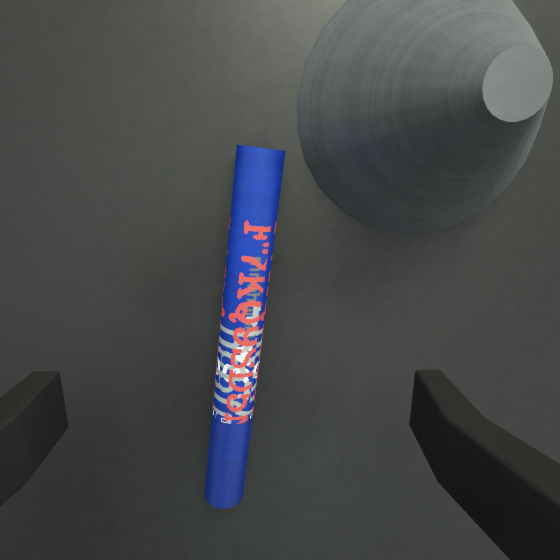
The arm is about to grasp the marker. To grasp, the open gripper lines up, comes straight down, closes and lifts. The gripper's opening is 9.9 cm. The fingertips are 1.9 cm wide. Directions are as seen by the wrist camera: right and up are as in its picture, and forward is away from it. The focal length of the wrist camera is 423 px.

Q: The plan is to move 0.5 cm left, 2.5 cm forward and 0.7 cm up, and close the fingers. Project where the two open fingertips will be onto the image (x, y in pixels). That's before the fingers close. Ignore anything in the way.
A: [87, 357] and [375, 357]

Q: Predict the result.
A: The fingers miss it, and close on air.
